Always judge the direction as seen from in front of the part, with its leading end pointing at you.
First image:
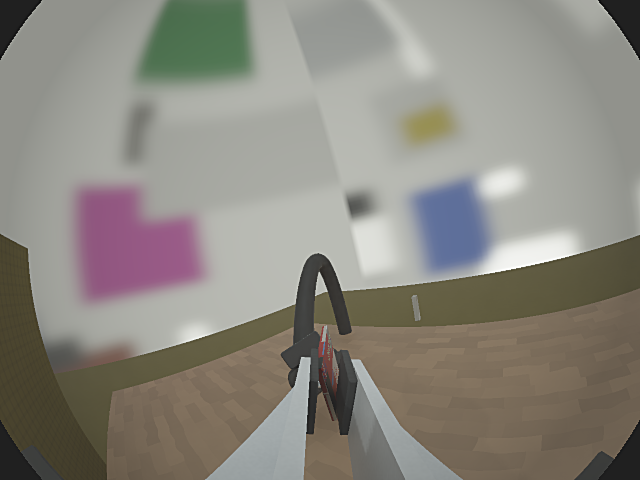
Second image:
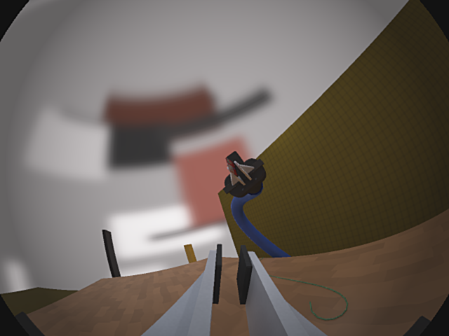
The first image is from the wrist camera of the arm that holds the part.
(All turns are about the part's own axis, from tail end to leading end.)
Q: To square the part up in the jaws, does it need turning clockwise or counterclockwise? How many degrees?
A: Counterclockwise, 18 degrees
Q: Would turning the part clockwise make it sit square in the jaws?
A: No
